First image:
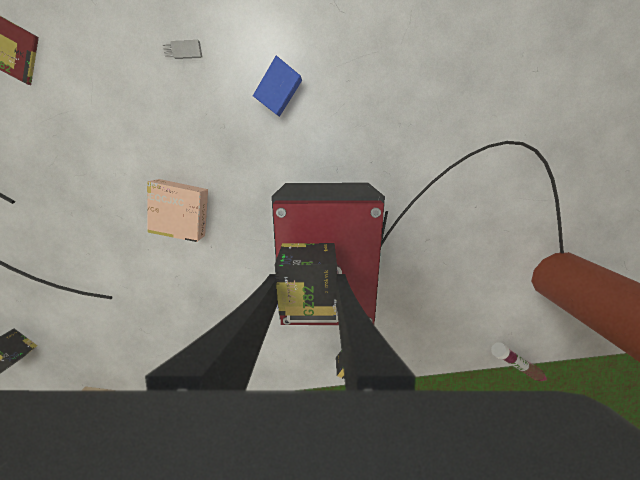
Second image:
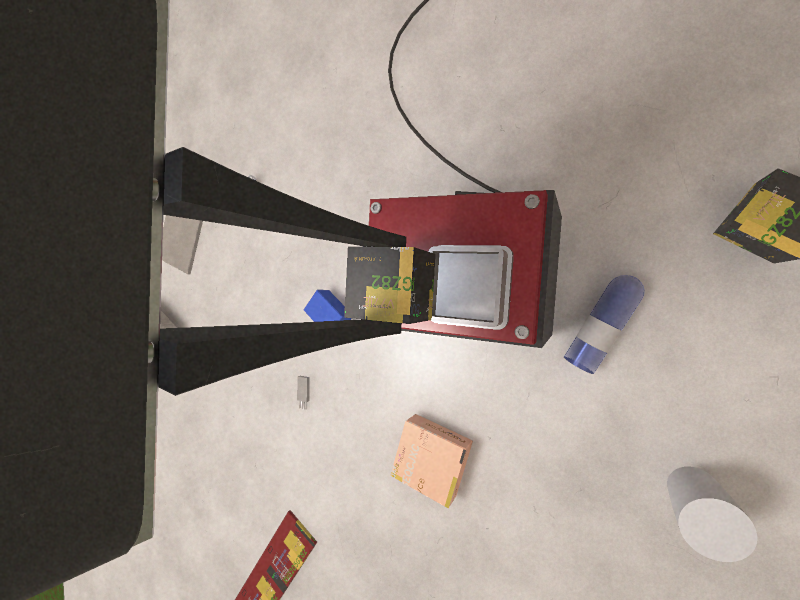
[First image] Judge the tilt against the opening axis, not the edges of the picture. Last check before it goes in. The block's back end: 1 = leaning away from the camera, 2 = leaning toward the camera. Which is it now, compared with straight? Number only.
1

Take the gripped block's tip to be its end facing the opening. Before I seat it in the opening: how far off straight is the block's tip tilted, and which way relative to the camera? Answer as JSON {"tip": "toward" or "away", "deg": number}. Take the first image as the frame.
{"tip": "toward", "deg": 2.1}

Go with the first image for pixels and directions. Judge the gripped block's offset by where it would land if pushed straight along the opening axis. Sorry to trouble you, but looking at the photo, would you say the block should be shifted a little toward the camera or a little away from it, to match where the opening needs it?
away

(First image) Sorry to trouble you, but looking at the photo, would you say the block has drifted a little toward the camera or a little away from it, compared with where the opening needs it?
toward

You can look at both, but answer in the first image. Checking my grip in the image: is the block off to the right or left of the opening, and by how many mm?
Left, 4.2 mm

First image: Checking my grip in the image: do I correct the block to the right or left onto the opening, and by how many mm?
Right, 4.2 mm
